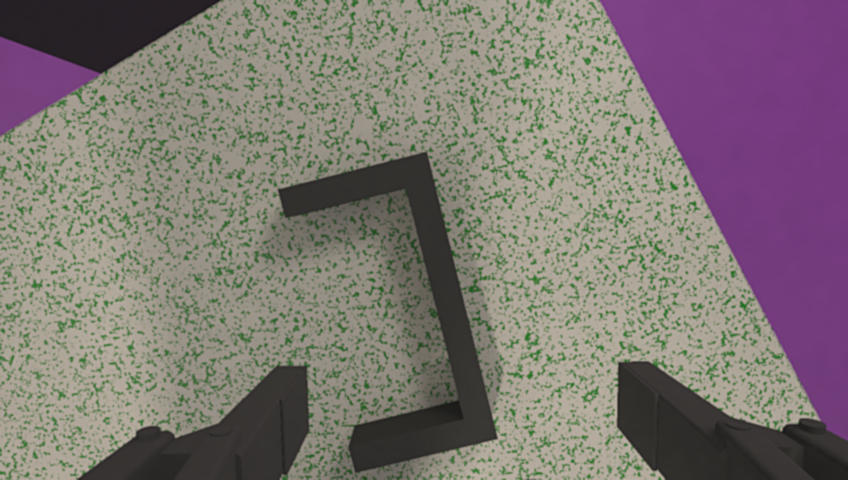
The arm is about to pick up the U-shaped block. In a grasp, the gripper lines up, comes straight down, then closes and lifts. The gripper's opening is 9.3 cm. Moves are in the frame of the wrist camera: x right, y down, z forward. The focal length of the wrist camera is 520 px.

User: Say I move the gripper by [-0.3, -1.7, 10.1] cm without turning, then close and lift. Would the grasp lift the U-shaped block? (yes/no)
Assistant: yes

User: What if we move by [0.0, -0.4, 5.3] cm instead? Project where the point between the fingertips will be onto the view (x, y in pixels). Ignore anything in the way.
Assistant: [452, 346]

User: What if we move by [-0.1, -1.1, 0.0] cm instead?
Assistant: [458, 358]

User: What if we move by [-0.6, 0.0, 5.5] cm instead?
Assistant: [438, 355]

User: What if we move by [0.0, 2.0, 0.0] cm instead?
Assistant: [462, 464]
